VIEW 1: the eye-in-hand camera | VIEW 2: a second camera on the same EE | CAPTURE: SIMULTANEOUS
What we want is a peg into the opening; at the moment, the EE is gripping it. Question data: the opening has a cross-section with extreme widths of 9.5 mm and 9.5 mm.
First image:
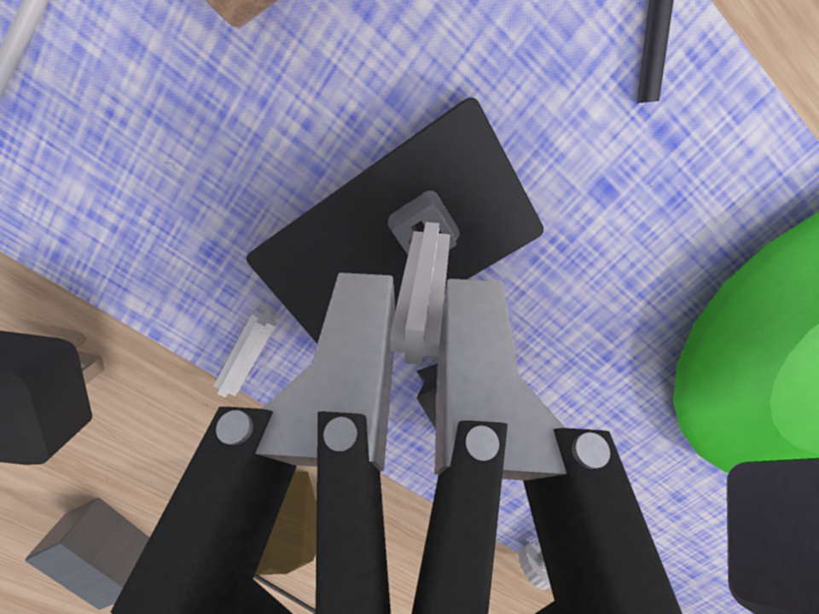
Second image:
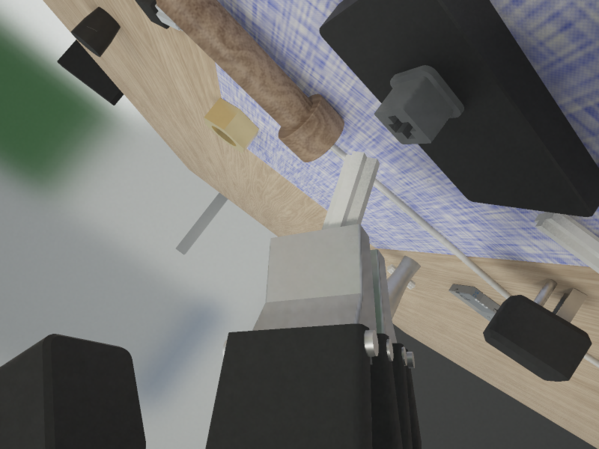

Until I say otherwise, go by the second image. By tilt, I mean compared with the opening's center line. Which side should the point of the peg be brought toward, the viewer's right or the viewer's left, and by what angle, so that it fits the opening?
The viewer's right, 18°

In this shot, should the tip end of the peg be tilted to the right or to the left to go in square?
It should be tilted to the right.

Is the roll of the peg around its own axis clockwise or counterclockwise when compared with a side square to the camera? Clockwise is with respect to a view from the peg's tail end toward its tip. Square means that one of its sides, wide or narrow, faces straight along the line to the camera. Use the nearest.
counterclockwise

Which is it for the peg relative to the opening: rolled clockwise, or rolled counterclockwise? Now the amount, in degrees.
36° clockwise

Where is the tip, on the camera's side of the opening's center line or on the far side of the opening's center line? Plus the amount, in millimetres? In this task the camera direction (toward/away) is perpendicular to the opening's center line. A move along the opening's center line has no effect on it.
0.6 mm to the far side

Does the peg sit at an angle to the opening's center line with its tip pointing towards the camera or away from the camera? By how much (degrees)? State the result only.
3° away

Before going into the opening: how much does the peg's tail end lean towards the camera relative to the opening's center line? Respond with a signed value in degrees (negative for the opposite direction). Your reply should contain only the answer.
3
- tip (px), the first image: (431, 238)
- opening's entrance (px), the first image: (424, 237)
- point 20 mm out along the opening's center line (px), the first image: (427, 258)
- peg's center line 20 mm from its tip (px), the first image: (423, 287)
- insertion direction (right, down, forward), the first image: [0.01, -0.42, 0.91]
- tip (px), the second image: (363, 159)
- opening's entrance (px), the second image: (401, 127)
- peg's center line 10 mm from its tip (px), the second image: (352, 191)
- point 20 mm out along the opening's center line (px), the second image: (360, 183)
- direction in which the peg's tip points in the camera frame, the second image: [0.32, -0.93, 0.16]
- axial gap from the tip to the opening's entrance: 13.8 mm
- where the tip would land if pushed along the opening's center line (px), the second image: (391, 121)
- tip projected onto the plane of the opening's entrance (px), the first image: (429, 226)

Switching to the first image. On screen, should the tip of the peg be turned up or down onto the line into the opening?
down

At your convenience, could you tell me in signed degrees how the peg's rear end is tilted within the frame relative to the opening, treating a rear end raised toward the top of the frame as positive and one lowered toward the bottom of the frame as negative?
-17°
